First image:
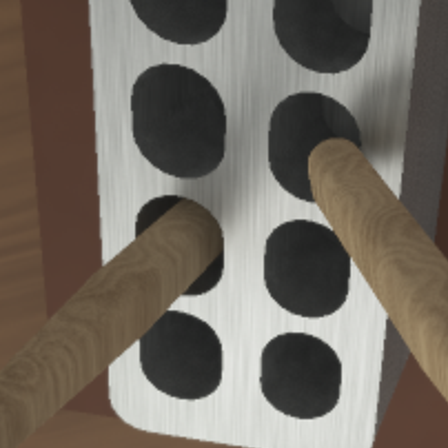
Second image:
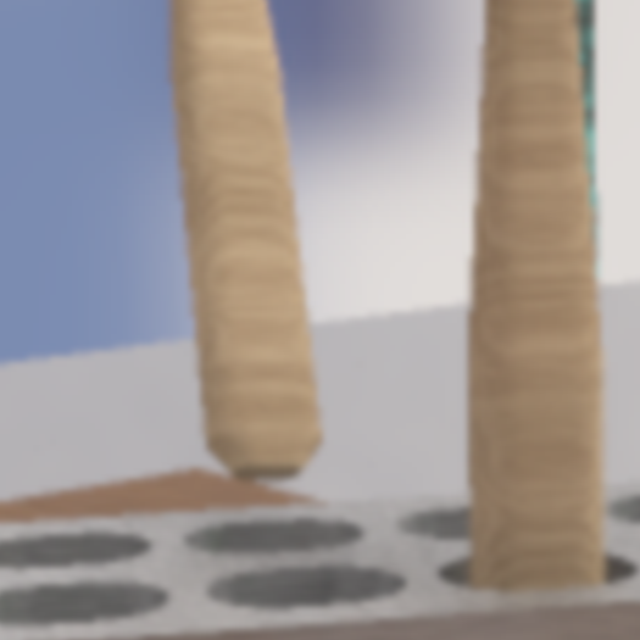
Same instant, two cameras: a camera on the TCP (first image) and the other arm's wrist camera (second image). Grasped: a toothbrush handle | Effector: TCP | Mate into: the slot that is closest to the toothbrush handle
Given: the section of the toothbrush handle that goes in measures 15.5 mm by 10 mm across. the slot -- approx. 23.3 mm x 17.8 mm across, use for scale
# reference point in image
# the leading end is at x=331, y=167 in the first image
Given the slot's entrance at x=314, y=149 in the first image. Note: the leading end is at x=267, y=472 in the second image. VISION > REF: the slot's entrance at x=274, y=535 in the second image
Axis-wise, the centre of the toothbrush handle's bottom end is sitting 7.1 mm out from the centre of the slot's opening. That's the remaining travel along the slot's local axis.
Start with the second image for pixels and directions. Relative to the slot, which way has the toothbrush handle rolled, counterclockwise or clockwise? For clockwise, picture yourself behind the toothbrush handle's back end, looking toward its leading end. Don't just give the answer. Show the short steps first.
Across its leading end, its midline runs from x=233, y=472 to x=301, y=473
Matched to the slot, that would run from x=231, y=475 to x=302, y=470
So it's rolled about 12° counterclockwise
So: Counterclockwise
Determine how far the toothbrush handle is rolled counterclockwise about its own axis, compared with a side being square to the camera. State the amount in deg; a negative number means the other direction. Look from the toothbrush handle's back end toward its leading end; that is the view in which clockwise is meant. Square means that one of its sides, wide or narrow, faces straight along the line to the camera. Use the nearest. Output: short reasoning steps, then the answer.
Across its leading end, its midline runs from x=233, y=472 to x=301, y=473
Square to the camera, that would run from x=231, y=476 to x=303, y=469
So it's rolled about 20° counterclockwise
So: 20
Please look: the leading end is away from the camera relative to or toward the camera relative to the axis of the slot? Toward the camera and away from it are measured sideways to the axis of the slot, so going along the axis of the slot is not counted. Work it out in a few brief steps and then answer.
The second image: leading end at x=267, y=472, slot at x=274, y=535
The first image: leading end at x=331, y=167, slot at x=314, y=149
Let g be the gap along the axis, d the offset away from the second image's camera, and s the offset to the right in the second image
s ≈ -0.6 mm
In the second image it looks 8.2 mm out along the axis: 0.97 g + 0.23 d = 8.2
In the first image it looks 4.5 mm across the axis (right is positive): 0.89 d + 0.46 s = 4.5
Solving: g = 7.2 mm, d = 5.4 mm
So: Away
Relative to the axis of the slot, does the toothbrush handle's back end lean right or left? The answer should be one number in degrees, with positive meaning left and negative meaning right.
4
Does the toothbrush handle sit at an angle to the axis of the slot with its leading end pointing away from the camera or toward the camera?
Toward
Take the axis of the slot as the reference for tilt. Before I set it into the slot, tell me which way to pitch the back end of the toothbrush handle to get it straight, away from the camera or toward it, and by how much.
Toward the camera by 32°
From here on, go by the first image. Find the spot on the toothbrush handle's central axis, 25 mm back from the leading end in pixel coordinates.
x=373, y=226
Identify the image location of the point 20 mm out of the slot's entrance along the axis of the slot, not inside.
x=279, y=186
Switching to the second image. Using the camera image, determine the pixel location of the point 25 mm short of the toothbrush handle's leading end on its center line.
x=248, y=298
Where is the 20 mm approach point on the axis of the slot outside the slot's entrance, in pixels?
x=268, y=380
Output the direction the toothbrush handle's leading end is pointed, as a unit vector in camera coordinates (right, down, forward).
[0.08, 0.93, -0.36]
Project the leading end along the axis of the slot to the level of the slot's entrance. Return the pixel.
x=269, y=526
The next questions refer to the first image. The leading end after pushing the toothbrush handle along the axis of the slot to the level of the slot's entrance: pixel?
x=342, y=155
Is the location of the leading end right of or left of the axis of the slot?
Right
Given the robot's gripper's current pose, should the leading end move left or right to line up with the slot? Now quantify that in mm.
5.2 mm left
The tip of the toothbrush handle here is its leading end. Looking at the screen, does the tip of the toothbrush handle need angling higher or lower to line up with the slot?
Lower
